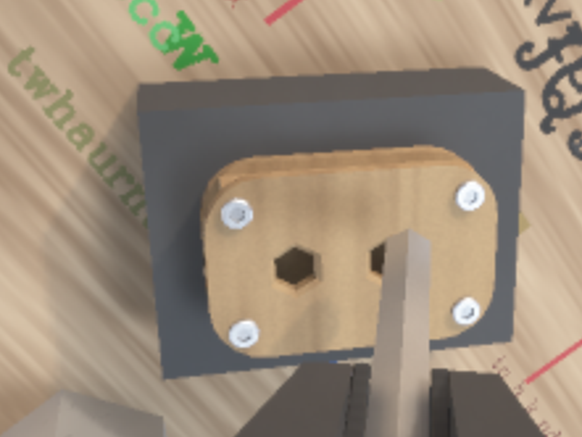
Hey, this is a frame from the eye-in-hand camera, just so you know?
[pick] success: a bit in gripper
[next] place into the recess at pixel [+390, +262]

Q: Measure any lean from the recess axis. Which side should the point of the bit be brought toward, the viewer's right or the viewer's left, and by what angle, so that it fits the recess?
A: The viewer's left, 16°

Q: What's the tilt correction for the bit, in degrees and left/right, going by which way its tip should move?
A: 16° left

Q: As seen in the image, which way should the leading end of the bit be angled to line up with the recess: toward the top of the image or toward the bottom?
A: bottom

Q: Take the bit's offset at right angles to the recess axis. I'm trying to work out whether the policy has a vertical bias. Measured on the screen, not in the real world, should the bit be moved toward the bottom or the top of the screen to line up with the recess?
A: Bottom

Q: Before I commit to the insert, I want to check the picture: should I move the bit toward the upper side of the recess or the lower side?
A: Move it toward the lower side in the picture.

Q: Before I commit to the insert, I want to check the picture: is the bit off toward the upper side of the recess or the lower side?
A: It's off toward the upper side in the picture.
